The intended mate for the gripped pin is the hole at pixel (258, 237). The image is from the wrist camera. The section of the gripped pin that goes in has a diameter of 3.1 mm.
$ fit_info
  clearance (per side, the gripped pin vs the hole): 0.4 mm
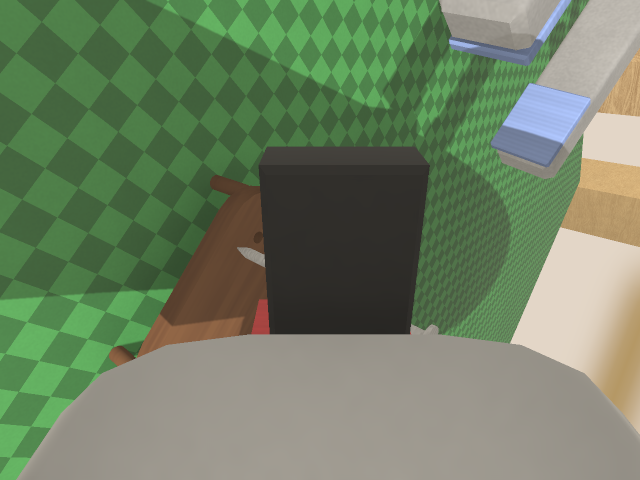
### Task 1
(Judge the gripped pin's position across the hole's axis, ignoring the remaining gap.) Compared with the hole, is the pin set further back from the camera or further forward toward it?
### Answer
Further forward

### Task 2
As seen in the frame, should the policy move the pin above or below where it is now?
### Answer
Above
